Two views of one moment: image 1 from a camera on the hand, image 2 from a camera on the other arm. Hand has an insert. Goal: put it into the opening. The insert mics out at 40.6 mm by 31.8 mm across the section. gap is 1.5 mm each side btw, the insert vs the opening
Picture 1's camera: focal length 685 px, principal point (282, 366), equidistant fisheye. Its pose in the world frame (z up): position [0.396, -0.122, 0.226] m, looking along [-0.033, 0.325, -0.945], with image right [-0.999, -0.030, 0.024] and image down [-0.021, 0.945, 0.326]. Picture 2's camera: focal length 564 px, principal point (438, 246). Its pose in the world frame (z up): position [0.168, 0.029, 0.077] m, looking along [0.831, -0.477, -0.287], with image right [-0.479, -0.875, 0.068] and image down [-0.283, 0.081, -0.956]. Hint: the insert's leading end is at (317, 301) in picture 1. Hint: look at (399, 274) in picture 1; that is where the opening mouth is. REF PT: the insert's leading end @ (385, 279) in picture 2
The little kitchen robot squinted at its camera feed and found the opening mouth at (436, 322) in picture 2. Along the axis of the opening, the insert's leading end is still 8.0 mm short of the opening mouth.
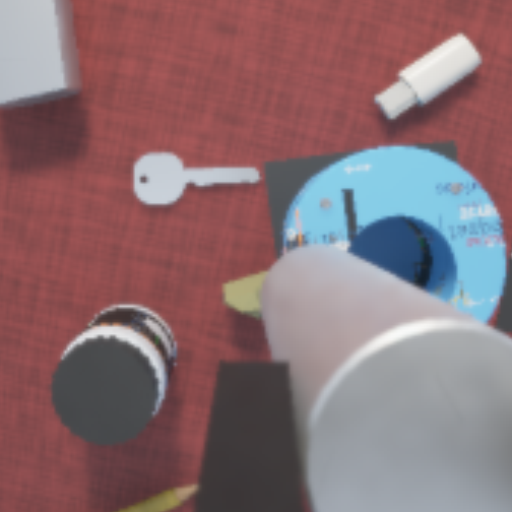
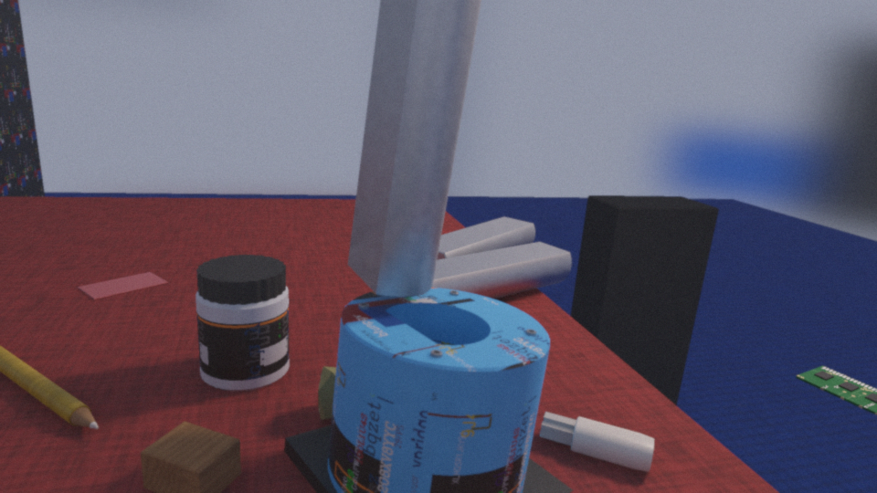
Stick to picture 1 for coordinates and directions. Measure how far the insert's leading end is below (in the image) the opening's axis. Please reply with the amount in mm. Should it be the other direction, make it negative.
8.6

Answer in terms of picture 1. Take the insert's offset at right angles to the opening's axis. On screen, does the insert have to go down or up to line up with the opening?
Up

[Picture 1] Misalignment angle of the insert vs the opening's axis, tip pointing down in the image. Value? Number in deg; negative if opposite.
0

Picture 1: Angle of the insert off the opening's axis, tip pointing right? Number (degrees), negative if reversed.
-3

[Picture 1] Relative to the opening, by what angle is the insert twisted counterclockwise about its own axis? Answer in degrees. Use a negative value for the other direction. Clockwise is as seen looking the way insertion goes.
-10
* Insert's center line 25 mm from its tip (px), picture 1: (326, 313)
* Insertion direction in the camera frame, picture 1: [-0.01, -0.25, 0.97]
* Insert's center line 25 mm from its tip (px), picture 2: (394, 223)
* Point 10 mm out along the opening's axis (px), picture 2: (439, 298)
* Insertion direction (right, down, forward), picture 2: [-0.13, 0.96, 0.24]
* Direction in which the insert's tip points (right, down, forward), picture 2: [-0.16, 0.95, 0.28]
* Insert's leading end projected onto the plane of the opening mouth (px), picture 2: (384, 296)
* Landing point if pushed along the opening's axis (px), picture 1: (315, 297)

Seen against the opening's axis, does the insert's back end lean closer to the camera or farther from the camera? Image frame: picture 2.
Closer

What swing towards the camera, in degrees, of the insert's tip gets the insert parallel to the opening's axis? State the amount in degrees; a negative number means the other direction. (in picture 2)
3
